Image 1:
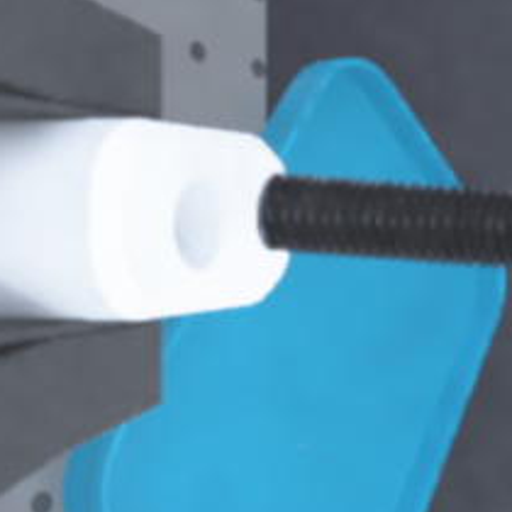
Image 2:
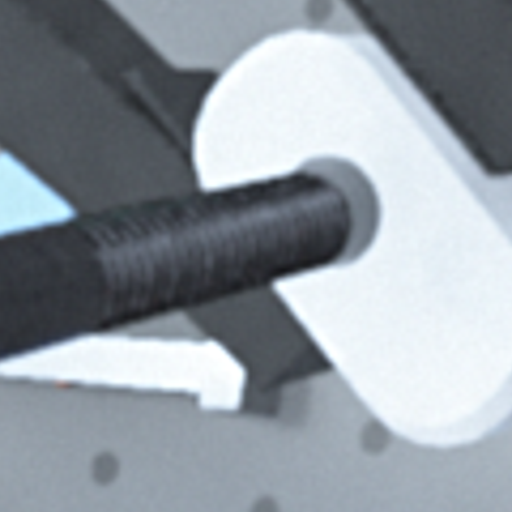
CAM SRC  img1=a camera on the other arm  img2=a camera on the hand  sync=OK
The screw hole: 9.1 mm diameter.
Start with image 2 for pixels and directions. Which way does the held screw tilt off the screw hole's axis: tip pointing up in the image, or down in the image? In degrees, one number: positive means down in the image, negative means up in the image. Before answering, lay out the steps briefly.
Tip at [308, 220]
30 mm back along its center line: [41, 287]
If it were straight, that would be at [45, 240]
The difference has a component of 46.0 px down in the image
At about 16.0 px/mm, that's 46.0 / 16.0 = 2.9 mm
Its rear end leans asin(2.9 / 30) = 6° that way, so its tip points up in the image
=> -6
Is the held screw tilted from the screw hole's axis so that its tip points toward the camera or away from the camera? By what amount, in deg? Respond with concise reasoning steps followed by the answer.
If it were straight, the held screw would be seen about 31° from end-on
It's seen about 33° from end-on
Its rear end leans 33 - 31 = 2° away from the camera, so its tip points toward the camera
=> Toward, 2°
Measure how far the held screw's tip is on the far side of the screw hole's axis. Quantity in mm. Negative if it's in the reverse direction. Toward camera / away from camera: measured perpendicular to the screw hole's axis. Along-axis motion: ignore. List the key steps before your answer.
Image 2: tip at [308, 220], screw hole at [329, 211]
Image 1: tip at [271, 211], screw hole at [199, 224]
Let g be the gap along the axis, d the offset away from image 2's camera, and s the offset downward in image 2
s ≈ 0.6 mm
In image 2 it looks 1.5 mm out along the axis: 0.51 g + 0.86 d = 1.5
In image 1 it looks 6.3 mm out along the axis: 0.88 g - 0.27 d + 0.39 s = 6.3
Solving: g = 6.3 mm, d = -2.0 mm
=> -2.0
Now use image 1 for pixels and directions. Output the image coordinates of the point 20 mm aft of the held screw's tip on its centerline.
[477, 227]
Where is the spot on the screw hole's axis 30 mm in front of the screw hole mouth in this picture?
[507, 224]
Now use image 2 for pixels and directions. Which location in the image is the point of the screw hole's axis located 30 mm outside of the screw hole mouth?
[82, 229]
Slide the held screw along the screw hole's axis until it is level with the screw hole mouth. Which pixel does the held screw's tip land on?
[352, 216]
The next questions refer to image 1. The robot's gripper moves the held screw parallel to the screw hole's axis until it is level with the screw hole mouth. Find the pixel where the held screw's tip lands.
[207, 211]
